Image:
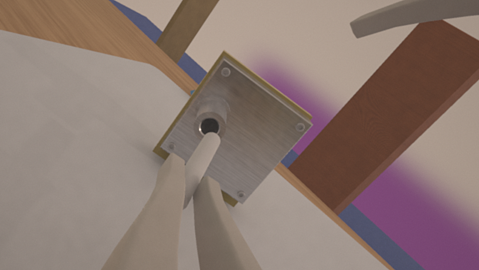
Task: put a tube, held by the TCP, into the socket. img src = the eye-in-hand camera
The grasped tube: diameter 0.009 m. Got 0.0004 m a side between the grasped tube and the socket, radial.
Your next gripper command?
Tilt the tube's back end 9 deg to the right and 5 deg toward the viewer, pivoting on its leading end. Move the tube 0.23 cm to the left and 0.46 cm toward the viewer. Then slide it straight in.
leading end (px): (211, 140)
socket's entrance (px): (209, 127)
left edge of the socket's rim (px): (200, 126)
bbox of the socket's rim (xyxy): [200, 118, 219, 136]
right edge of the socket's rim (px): (218, 129)
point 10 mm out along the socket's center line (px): (208, 133)
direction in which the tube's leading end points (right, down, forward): [0.28, -0.42, 0.86]
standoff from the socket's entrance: 0.64 cm
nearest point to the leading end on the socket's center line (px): (208, 131)
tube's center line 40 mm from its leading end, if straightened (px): (207, 170)
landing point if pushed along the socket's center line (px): (212, 136)
